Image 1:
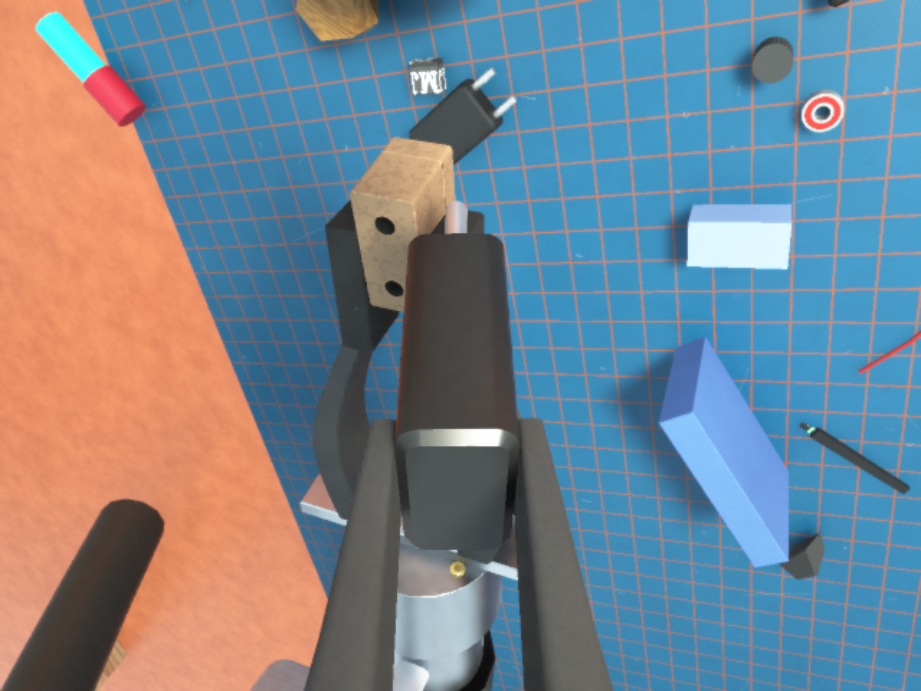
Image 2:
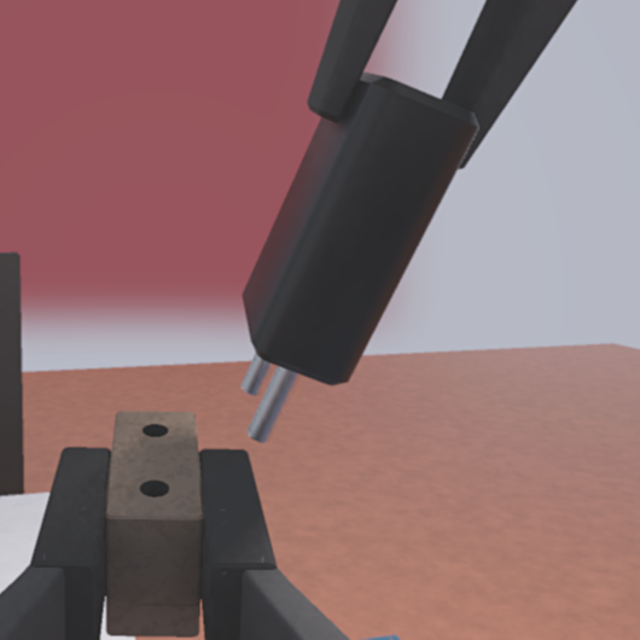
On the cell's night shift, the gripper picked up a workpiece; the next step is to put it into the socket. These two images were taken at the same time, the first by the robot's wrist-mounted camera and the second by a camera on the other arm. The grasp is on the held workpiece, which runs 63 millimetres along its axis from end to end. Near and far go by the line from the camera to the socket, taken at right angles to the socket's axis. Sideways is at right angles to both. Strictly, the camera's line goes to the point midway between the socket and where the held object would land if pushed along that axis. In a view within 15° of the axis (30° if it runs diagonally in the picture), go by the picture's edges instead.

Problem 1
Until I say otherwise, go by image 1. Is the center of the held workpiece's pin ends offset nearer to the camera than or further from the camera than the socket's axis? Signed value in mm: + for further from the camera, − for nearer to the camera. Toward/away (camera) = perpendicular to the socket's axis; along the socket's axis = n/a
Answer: -18
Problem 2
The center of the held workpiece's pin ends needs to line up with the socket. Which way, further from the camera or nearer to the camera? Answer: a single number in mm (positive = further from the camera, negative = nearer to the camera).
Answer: 18
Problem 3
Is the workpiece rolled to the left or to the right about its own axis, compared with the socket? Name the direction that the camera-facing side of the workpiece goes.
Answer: Right
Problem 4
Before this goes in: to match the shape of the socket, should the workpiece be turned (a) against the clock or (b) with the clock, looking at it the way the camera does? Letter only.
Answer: a
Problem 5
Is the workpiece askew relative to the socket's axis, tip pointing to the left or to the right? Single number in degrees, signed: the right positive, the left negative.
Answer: -17.4
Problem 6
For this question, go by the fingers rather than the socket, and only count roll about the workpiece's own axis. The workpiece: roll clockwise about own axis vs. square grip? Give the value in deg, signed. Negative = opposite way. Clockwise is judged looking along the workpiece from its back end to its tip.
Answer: 0.0
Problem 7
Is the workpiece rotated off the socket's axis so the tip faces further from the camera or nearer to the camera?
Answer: Further
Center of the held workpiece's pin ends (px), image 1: (456, 245)
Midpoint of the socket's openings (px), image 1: (389, 258)
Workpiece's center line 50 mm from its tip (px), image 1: (457, 432)
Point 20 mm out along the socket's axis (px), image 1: (352, 315)
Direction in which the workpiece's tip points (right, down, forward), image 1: [-0.01, -0.71, 0.70]
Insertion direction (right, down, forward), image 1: [0.34, -0.69, 0.64]
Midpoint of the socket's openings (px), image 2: (155, 457)
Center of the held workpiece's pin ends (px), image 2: (253, 412)
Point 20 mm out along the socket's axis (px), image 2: (156, 354)
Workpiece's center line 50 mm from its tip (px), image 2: (371, 165)
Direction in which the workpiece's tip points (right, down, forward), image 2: [-0.36, 0.88, 0.30]
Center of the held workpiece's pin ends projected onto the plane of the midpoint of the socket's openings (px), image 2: (252, 428)
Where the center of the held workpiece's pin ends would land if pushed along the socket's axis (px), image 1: (461, 236)
